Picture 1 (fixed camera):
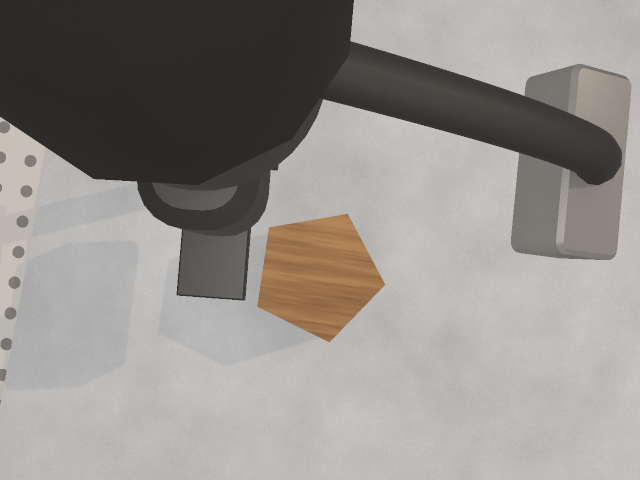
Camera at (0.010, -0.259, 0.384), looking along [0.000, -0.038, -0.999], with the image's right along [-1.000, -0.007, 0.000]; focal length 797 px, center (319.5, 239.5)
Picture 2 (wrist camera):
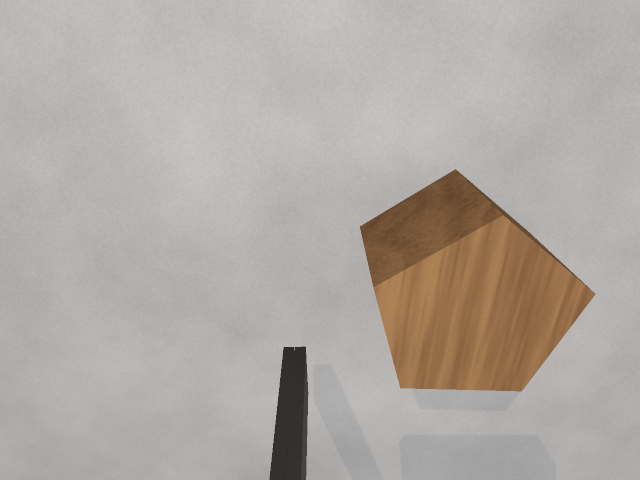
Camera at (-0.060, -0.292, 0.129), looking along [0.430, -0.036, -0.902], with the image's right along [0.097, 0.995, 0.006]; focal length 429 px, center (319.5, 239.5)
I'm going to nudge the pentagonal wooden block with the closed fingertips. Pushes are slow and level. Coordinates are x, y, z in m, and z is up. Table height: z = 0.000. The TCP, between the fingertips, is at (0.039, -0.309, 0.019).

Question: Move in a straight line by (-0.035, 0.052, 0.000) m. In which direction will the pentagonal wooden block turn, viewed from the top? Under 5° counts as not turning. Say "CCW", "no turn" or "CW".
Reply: CW

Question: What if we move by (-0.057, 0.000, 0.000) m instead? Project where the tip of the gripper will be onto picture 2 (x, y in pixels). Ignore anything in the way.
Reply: (271, 211)
